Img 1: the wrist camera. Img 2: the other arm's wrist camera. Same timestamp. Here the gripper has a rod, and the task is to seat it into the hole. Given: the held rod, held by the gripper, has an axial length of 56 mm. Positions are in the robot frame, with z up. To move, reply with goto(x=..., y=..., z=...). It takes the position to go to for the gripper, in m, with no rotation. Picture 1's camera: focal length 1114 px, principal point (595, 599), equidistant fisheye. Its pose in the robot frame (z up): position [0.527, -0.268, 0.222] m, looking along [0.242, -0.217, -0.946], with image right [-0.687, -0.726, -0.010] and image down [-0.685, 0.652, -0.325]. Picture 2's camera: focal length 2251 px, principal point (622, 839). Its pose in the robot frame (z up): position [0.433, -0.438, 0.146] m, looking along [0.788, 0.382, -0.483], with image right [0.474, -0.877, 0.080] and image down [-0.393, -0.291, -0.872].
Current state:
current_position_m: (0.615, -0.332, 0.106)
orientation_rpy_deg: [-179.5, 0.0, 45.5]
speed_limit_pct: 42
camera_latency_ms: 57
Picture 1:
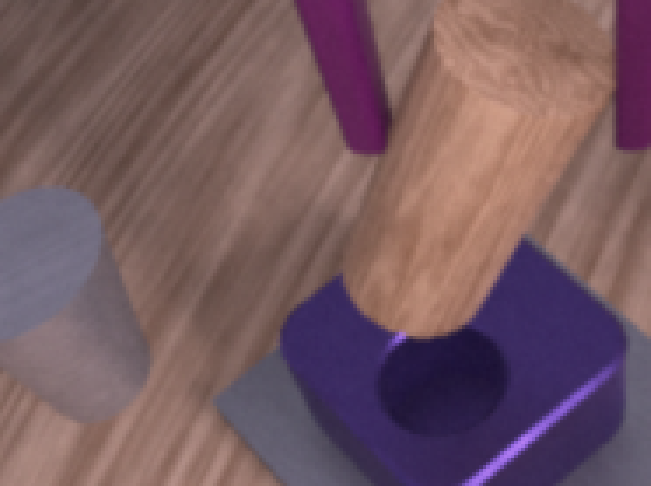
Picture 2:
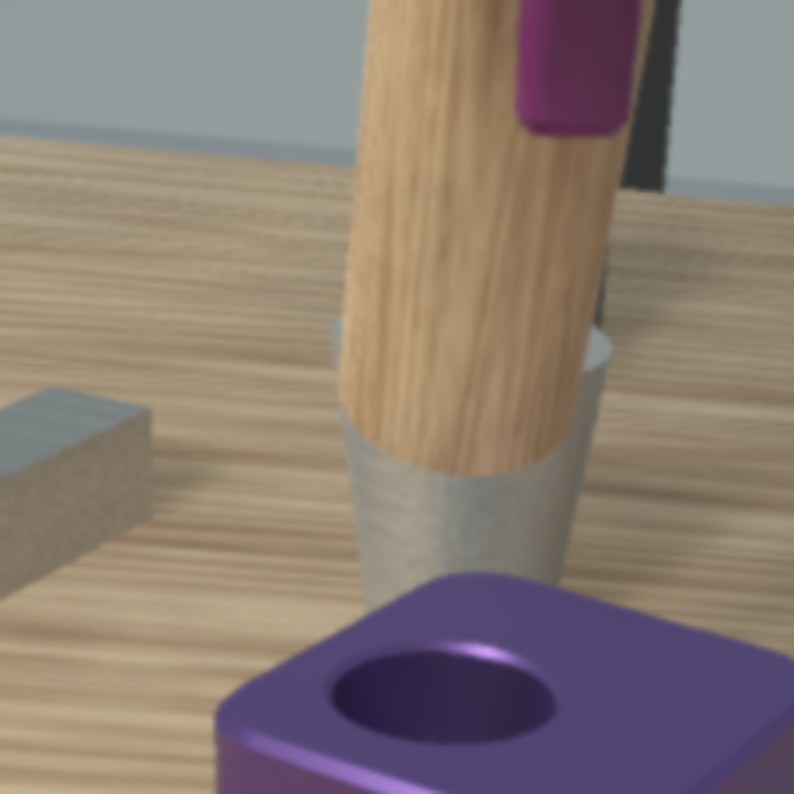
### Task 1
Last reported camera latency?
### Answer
57 ms
